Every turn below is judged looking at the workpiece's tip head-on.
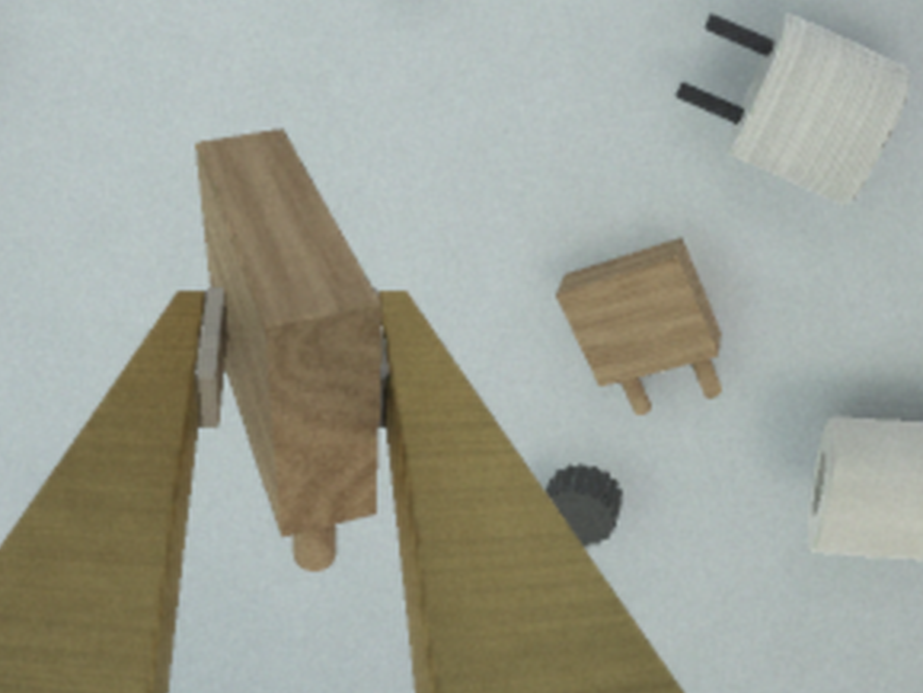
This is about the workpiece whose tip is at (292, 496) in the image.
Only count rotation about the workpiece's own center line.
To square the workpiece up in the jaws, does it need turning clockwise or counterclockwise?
Counterclockwise
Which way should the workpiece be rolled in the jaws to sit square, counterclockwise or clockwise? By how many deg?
Counterclockwise, 15.3°
